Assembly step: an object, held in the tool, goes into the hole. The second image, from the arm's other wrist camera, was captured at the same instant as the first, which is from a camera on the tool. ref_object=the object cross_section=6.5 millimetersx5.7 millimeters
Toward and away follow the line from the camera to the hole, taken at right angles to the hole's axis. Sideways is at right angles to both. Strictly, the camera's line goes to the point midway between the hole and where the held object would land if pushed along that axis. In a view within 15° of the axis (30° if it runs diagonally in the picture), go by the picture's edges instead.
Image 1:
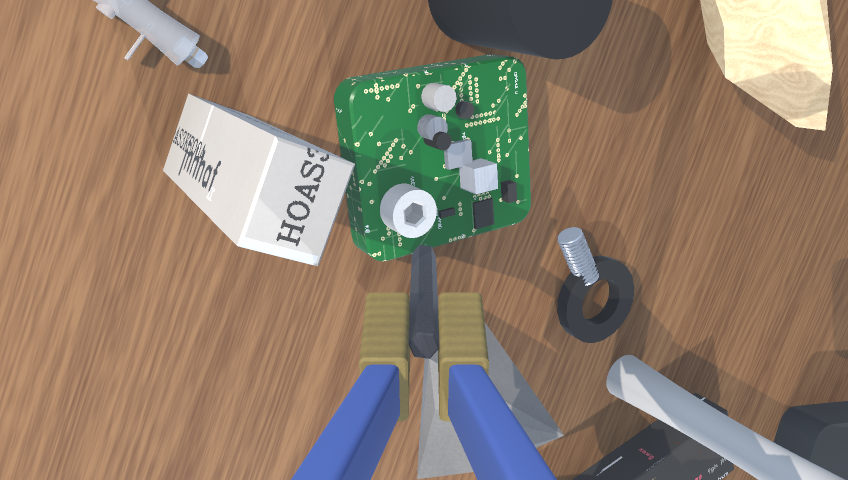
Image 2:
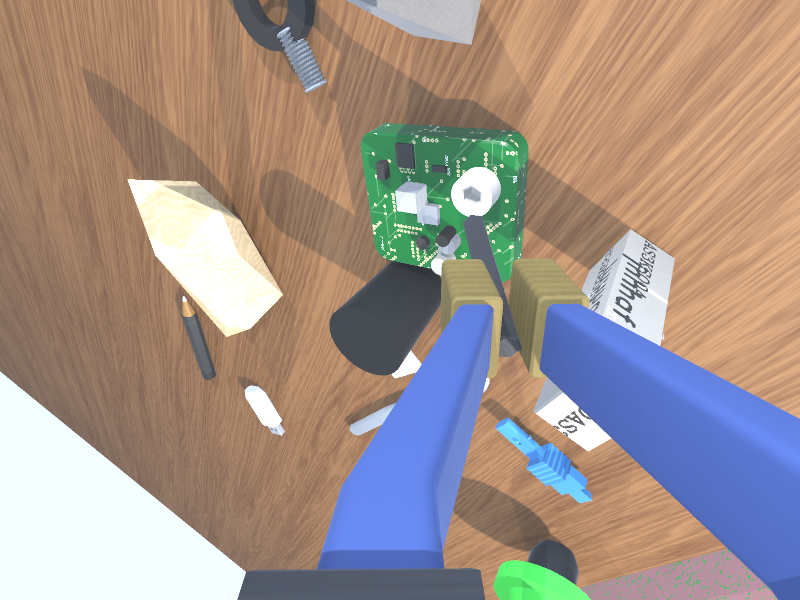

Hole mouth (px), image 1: (415, 214)
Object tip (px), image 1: (423, 254)
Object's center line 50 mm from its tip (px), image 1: (423, 339)
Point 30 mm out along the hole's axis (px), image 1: (468, 241)
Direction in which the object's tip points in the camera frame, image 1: [0.00, -0.33, 0.94]
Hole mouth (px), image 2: (471, 197)
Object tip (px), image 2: (473, 223)
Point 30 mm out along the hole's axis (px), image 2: (433, 238)
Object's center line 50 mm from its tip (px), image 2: (504, 338)
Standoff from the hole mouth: 23.1 mm
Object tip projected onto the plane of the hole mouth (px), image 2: (500, 192)
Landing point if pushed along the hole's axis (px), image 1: (386, 232)
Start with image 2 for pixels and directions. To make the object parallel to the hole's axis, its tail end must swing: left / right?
Left
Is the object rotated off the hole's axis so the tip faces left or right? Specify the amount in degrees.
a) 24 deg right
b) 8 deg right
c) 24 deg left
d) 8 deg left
c
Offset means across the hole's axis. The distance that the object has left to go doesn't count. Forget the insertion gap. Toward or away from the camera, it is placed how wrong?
Too much toward the camera
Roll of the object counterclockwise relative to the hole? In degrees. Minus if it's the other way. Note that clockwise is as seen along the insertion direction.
17
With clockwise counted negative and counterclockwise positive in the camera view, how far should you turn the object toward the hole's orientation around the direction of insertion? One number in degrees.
-17°
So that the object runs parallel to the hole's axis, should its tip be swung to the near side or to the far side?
Near side
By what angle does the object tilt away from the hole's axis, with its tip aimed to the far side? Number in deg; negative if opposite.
17
